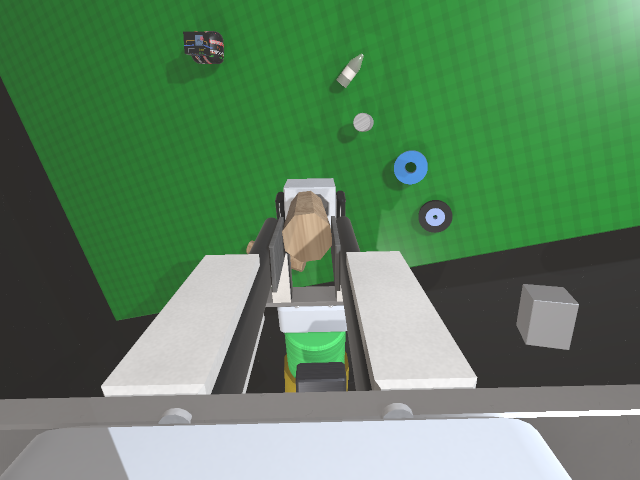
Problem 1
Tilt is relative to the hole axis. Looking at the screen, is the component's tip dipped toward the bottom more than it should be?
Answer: Yes

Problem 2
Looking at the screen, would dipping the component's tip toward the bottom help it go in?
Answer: No

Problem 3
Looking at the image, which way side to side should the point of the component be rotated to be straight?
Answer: Right

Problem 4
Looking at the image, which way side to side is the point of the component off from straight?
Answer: Left

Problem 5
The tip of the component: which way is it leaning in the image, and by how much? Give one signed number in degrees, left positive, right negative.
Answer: 2°

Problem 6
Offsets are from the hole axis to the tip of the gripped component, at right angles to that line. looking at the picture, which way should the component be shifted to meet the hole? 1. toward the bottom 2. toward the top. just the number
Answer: 1

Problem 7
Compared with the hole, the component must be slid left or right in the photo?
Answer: Right

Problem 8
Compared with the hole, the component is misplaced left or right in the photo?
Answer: Left
